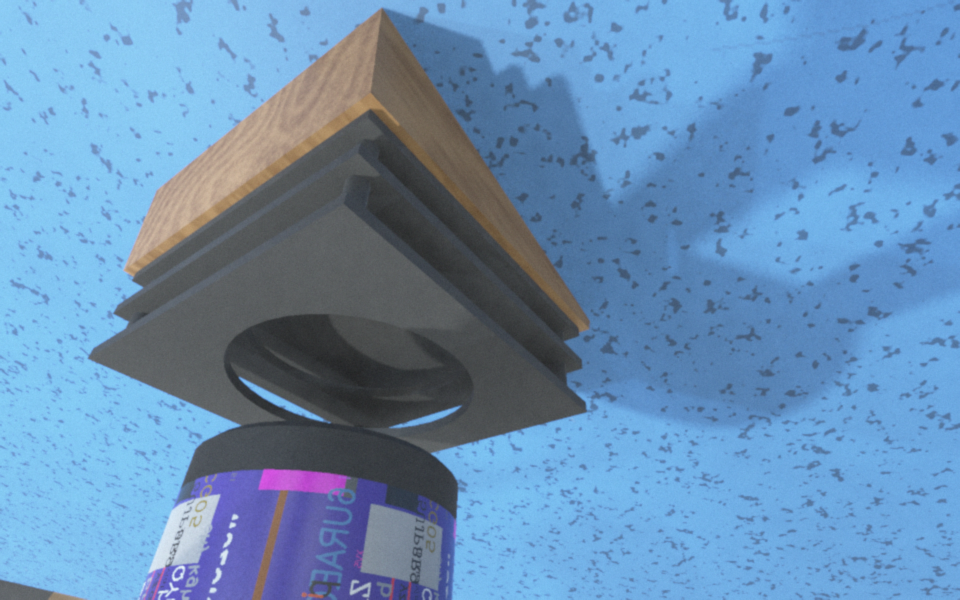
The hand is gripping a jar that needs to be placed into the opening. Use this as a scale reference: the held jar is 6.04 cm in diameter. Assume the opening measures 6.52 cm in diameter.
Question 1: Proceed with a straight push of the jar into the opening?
Yes. It's lined up and straight, so guide it straight in.
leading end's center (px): (332, 472)
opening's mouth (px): (352, 386)
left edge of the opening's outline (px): (224, 365)
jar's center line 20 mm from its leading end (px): (313, 564)
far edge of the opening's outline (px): (342, 434)
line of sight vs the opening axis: 62°
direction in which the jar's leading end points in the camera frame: [0.03, -0.79, 0.62]
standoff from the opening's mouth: 24.0 mm
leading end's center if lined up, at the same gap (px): (334, 475)
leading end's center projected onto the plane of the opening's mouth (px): (350, 383)
